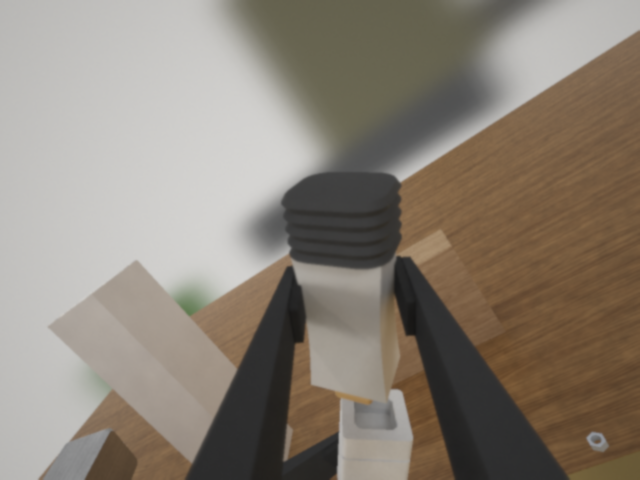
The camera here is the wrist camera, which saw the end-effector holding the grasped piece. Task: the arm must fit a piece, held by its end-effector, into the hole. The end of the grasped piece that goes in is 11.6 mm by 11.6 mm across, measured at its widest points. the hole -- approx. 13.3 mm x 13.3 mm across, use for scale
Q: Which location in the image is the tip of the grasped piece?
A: [358, 387]

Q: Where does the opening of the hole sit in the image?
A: [374, 412]

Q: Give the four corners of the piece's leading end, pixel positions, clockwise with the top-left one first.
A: [347, 370], [379, 377], [370, 405], [335, 396]

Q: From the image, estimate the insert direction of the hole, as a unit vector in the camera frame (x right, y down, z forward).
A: [-0.02, 0.94, 0.35]

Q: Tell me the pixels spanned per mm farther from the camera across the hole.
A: 2.3

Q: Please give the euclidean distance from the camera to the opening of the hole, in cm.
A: 13.8 cm

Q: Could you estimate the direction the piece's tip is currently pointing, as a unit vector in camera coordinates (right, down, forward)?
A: [0.11, 0.89, 0.44]

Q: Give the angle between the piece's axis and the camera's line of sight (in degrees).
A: 42°

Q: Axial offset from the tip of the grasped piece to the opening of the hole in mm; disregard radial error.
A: 13 mm

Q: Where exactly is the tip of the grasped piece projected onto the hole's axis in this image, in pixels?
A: [377, 379]

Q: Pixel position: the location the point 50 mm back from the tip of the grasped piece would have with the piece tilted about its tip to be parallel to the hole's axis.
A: [368, 236]

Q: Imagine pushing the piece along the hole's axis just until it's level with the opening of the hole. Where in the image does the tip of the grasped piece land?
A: [356, 420]

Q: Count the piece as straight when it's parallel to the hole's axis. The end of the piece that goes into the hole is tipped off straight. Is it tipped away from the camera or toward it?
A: away

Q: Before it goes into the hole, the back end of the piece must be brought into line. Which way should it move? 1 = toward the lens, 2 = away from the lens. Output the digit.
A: 2

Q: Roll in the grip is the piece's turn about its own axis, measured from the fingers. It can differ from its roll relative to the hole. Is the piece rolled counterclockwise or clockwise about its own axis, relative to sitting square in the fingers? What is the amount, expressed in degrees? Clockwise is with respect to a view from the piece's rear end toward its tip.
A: Clockwise, 21°

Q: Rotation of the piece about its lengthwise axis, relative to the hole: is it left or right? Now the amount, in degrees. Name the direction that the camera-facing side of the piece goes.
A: Left, 21°

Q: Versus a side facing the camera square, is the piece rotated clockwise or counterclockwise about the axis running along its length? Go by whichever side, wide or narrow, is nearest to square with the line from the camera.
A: Clockwise

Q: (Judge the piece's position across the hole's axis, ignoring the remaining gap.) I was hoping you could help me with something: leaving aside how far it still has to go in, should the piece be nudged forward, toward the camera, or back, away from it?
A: back

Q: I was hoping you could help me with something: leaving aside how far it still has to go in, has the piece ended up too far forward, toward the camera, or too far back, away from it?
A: forward
